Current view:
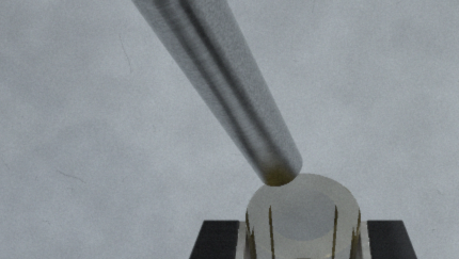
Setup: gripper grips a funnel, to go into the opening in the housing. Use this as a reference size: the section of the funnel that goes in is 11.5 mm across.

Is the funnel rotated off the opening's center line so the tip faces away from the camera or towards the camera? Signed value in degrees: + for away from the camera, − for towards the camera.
7
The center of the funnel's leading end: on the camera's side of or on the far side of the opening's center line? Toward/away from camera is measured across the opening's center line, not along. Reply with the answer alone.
Far side
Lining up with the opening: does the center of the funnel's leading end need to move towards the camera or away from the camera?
Towards
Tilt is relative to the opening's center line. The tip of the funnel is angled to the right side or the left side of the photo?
It is angled to the right side.
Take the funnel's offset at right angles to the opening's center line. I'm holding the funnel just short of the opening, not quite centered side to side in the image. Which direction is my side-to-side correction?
Rightward.
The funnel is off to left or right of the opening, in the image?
Left
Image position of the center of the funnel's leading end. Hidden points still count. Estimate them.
(280, 166)
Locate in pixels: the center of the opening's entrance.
(303, 213)
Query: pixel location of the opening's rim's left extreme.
(268, 214)
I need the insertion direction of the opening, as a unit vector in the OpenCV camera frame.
[0.00, 0.58, 0.81]
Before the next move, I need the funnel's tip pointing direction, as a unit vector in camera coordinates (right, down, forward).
[0.31, 0.45, 0.83]
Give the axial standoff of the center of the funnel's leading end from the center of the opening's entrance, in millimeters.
8.6
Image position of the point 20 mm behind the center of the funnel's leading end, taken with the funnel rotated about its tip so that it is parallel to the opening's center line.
(276, 80)
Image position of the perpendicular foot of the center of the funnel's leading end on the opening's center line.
(303, 183)
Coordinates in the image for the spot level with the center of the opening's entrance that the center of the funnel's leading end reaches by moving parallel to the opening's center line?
(281, 196)
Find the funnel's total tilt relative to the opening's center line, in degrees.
20
